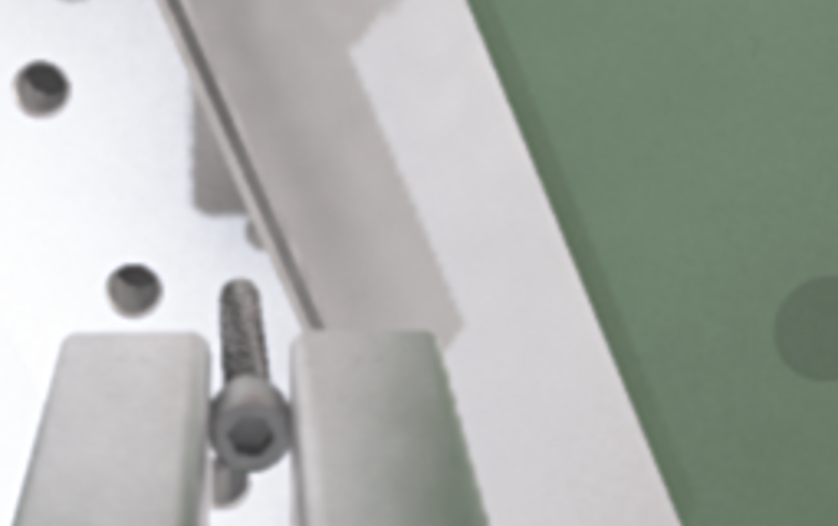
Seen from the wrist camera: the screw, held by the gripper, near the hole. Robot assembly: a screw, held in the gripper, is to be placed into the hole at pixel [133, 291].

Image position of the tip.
[239, 296]

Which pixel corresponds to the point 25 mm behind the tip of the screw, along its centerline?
[248, 409]

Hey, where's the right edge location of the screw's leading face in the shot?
[260, 298]

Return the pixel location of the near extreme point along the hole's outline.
[135, 267]

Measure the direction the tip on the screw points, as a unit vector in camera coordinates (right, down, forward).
[-0.04, -0.17, 0.99]

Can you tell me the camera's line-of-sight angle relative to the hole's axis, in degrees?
21°

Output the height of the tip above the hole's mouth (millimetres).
7 mm

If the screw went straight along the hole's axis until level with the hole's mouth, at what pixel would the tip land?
[239, 270]

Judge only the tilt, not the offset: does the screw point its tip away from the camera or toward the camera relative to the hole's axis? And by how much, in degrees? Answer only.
away, 1°

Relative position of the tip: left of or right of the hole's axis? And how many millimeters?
right, 10 mm

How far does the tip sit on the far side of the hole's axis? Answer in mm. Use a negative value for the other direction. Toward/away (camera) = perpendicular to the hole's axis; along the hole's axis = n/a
-3

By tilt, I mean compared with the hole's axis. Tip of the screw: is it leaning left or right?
Left.

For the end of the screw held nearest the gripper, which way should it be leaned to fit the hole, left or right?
left
